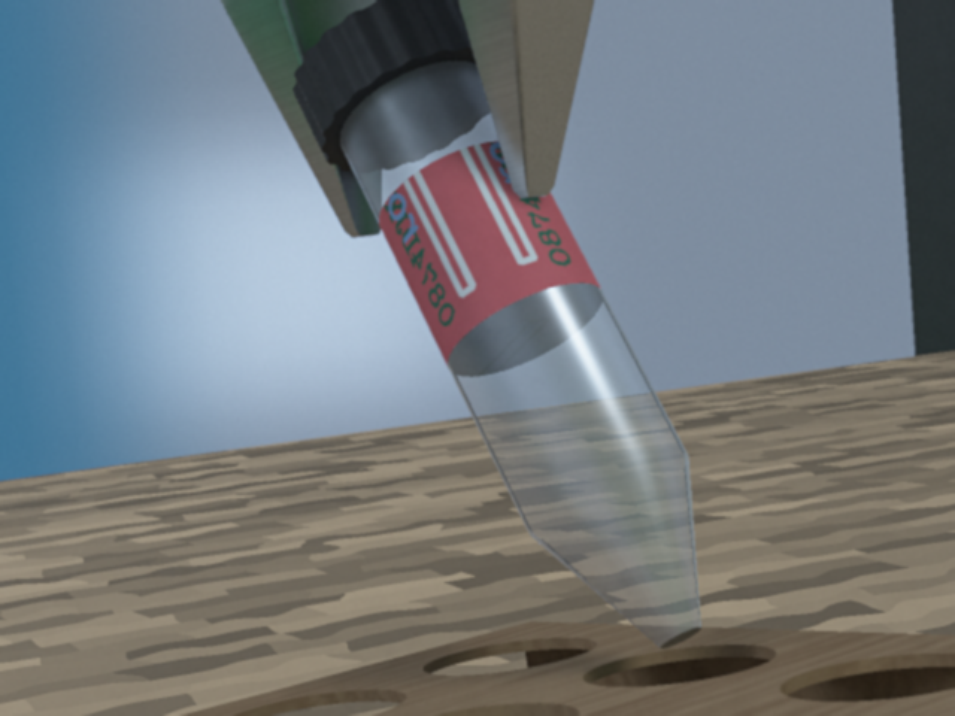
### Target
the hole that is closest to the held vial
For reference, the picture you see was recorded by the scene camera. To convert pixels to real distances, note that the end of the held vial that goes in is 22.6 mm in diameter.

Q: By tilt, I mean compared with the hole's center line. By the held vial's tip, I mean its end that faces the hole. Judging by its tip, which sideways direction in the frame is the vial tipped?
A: Right
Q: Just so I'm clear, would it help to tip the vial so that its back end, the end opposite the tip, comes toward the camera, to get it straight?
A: Yes
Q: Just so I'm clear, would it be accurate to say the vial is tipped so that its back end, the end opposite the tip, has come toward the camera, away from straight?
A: No
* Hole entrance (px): (679, 665)
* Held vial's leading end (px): (680, 637)
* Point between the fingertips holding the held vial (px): (444, 217)
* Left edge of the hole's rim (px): (582, 677)
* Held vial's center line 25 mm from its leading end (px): (592, 463)
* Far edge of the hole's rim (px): (676, 648)
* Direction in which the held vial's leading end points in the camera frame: [0.41, 0.84, -0.34]
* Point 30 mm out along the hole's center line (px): (644, 424)
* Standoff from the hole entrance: 3.3 mm
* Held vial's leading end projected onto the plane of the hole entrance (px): (684, 664)
